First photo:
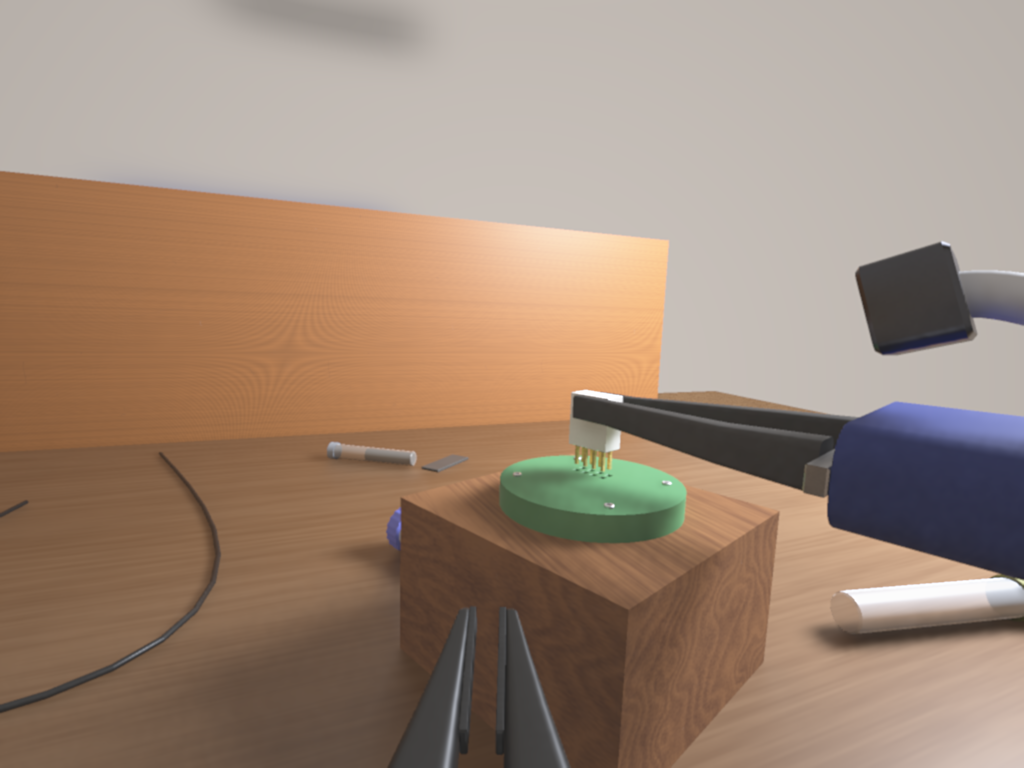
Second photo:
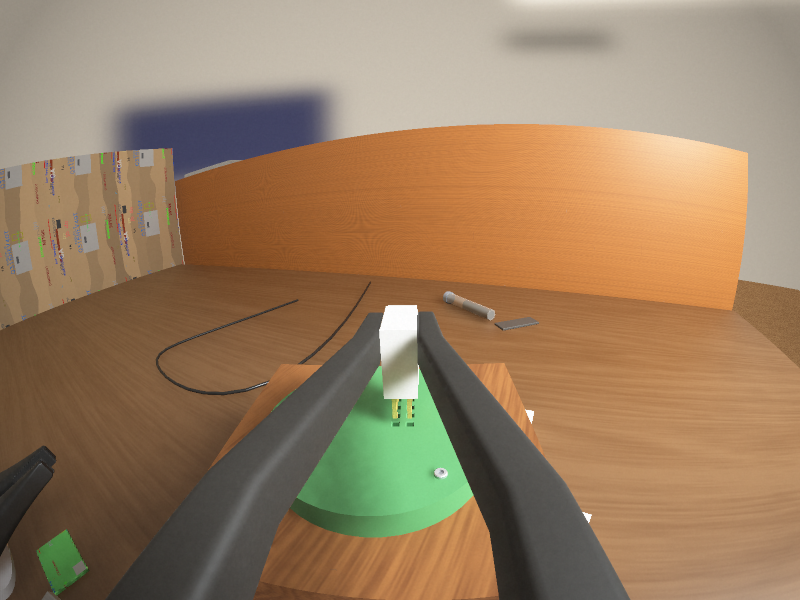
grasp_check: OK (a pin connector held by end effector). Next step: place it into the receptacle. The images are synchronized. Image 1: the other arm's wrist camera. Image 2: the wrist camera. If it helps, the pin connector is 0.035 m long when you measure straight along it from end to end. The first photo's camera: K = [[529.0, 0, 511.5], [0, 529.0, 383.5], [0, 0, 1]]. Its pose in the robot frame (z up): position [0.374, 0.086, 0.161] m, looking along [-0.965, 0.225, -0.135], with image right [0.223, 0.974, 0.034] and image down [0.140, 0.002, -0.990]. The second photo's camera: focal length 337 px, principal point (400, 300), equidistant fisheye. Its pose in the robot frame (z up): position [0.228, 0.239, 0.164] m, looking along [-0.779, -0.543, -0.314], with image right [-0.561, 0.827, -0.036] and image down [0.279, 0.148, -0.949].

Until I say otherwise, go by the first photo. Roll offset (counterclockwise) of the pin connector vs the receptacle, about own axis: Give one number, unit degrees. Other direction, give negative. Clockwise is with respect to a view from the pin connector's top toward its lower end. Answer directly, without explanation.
0
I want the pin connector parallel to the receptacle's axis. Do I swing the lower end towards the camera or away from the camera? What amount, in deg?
0 deg
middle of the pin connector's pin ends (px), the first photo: (592, 466)
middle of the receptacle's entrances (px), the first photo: (592, 472)
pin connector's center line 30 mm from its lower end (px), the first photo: (596, 404)
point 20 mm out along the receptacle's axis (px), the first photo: (594, 431)
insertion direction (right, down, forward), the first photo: [-0.03, 0.99, 0.14]
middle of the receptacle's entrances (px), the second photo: (403, 411)
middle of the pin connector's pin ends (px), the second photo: (403, 404)
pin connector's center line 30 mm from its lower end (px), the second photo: (400, 329)
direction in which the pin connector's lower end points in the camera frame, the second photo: [0.04, 0.95, 0.31]
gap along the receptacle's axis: 3.1 mm
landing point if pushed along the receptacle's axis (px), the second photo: (403, 410)
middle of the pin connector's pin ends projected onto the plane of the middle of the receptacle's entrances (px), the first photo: (592, 472)
